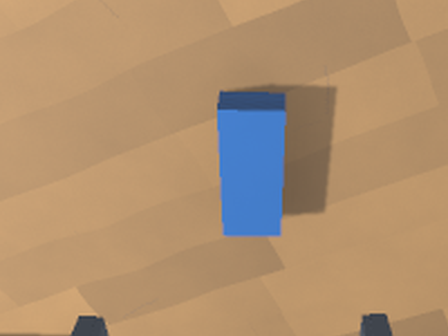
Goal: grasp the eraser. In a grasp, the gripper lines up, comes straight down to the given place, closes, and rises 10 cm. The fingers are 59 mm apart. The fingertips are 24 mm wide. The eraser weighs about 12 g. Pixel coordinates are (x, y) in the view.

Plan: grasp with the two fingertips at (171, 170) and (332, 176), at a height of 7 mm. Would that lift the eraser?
Yes
